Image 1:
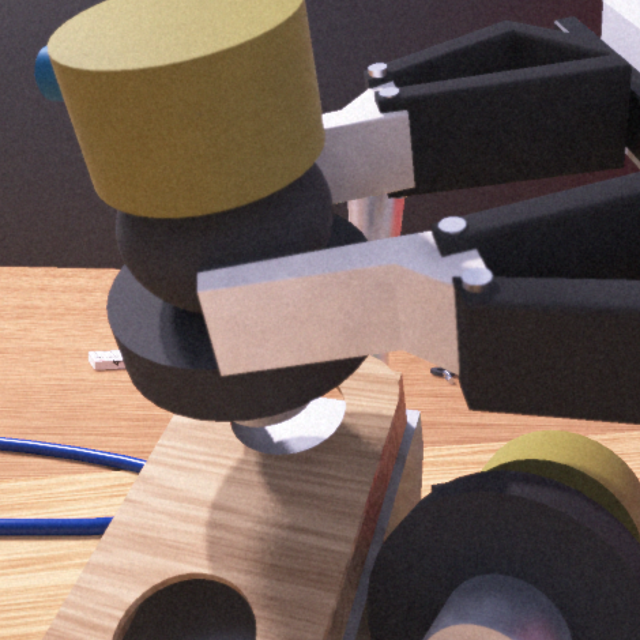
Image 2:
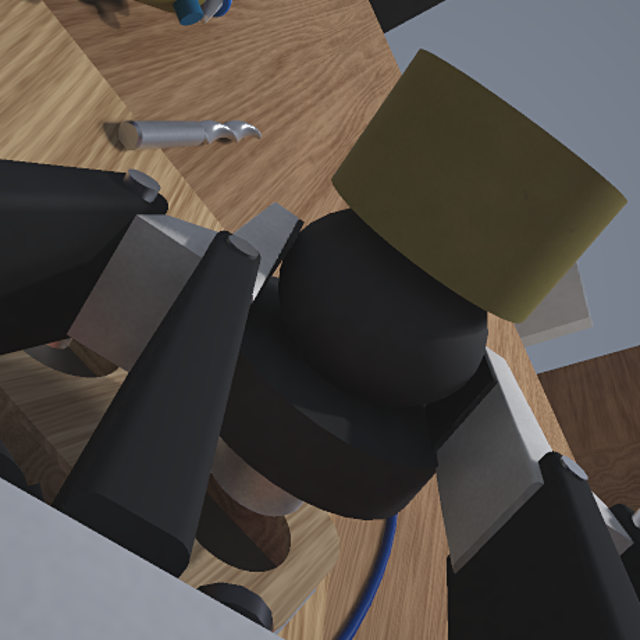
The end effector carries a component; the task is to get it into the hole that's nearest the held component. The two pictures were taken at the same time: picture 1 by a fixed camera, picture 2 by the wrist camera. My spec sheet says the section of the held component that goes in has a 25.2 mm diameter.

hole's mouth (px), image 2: [236, 515]
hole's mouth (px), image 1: [286, 409]
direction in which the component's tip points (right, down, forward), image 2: [-0.57, 0.76, 0.31]
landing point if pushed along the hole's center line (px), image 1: [274, 417]
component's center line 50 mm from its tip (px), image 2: [386, 300]
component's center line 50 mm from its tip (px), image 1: [223, 212]
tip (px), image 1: [267, 389]
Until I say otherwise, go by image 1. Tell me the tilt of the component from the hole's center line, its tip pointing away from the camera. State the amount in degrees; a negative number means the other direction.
0
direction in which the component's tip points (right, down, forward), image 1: [0.17, 0.81, 0.56]
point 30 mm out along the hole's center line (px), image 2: [311, 420]
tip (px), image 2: [254, 472]
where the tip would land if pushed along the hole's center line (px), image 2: [232, 501]
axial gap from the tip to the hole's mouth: 9.6 mm
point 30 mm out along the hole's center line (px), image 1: [265, 315]
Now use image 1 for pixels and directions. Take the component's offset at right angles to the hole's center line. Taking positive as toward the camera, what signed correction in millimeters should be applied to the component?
-1.8 mm
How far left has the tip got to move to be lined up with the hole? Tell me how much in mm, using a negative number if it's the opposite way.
-3.5
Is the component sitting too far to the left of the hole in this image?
Yes
